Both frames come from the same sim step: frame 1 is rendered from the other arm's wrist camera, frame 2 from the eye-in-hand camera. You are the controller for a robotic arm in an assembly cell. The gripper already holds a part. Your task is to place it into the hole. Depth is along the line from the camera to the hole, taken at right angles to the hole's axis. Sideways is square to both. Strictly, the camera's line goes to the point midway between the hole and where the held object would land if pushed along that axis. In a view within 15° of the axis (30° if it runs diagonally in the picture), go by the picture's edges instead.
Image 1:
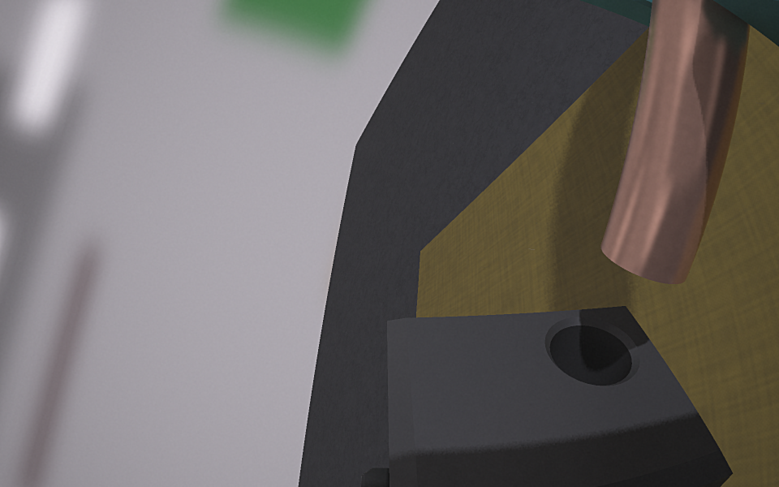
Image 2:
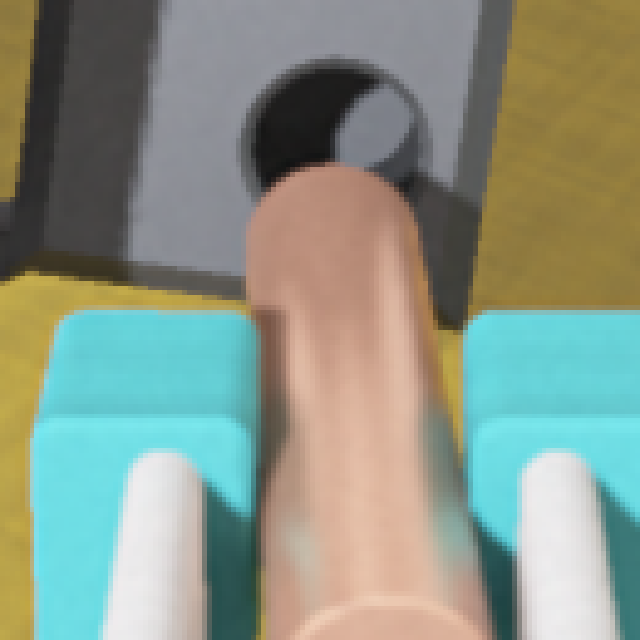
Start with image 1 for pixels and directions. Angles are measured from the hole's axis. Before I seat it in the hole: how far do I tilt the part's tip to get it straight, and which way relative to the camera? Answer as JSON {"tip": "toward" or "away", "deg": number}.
{"tip": "away", "deg": 7}
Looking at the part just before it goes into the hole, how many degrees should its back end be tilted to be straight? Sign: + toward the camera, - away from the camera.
+7°
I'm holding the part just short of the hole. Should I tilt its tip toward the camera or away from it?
Away from the camera.
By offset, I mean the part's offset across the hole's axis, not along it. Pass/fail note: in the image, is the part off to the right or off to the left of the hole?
Off to the right
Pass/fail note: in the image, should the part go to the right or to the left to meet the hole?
To the left
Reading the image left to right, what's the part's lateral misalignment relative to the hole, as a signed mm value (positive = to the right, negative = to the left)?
+2.3 mm
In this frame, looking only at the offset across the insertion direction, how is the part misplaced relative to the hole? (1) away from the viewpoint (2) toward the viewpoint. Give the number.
1
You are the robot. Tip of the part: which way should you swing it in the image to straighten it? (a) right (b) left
a
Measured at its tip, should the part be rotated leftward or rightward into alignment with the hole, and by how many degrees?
Rightward, 3°
